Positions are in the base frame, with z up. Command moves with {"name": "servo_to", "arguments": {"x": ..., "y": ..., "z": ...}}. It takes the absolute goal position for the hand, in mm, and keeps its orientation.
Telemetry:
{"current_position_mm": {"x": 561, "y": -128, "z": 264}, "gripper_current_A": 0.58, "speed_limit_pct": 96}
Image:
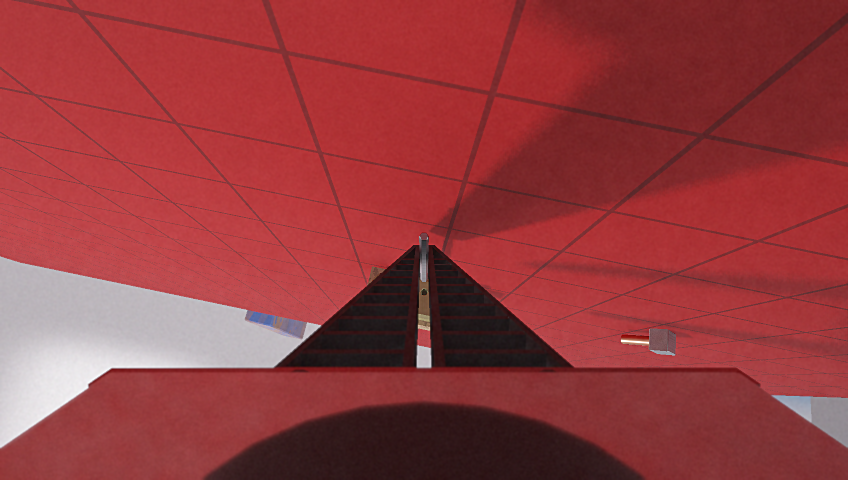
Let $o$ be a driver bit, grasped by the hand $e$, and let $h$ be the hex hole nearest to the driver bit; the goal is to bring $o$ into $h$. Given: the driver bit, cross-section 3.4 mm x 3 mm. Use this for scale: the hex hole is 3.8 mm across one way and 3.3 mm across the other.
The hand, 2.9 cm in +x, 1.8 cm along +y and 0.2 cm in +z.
{"name": "servo_to", "arguments": {"x": 590, "y": -110, "z": 266}}
